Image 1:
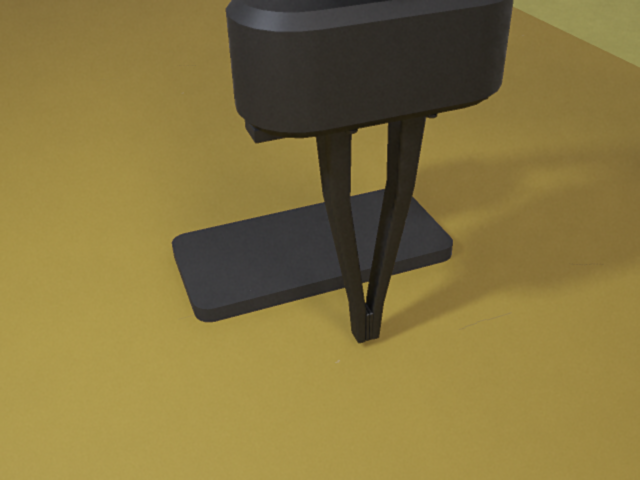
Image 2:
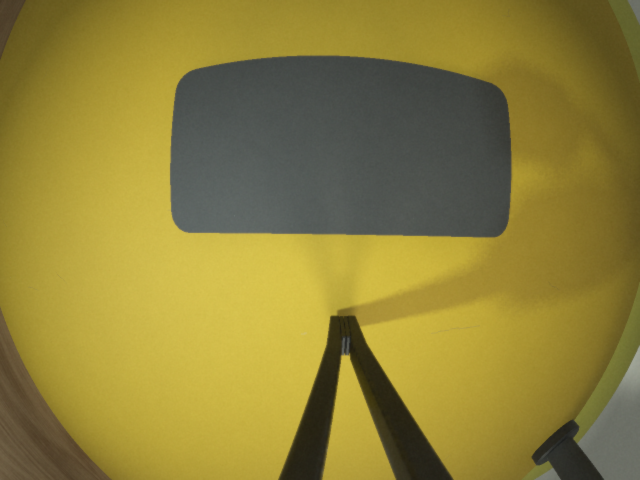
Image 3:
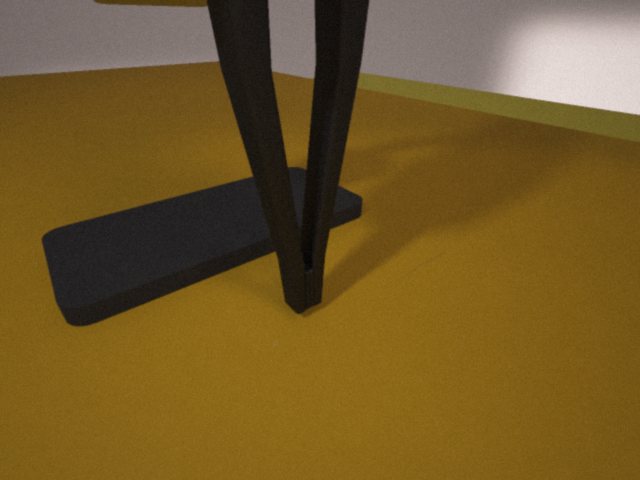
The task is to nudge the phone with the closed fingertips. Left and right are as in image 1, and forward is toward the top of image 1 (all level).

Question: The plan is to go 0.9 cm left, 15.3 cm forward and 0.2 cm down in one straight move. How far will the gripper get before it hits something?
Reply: About 4.2 cm
